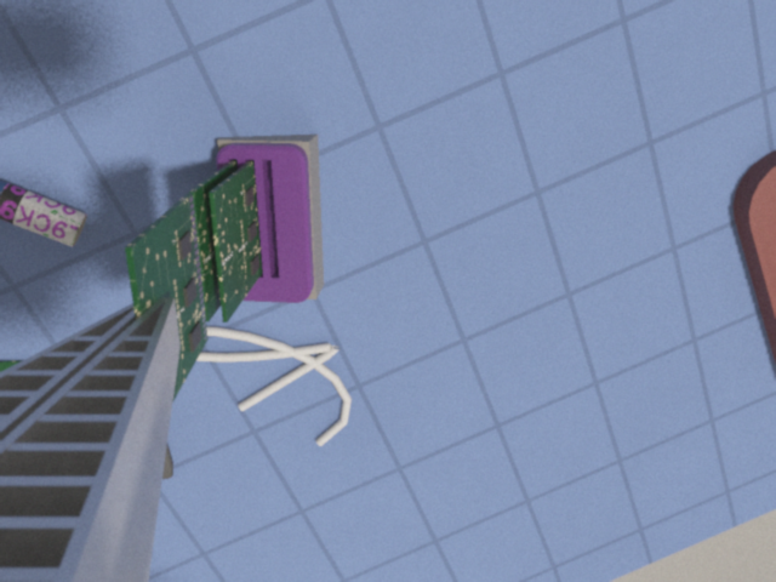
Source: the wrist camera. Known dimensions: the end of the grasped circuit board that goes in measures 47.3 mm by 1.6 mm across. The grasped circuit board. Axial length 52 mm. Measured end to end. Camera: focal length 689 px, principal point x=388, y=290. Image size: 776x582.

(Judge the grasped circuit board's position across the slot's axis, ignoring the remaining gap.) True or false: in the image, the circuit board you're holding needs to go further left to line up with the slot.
False
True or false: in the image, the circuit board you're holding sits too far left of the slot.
True
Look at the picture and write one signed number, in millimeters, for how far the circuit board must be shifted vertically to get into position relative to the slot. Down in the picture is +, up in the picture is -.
+6.2 mm
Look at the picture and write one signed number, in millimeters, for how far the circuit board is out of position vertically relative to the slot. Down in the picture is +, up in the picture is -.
-6.2 mm
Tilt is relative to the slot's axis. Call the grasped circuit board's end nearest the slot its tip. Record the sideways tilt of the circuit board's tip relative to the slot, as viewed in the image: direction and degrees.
Left, 5°
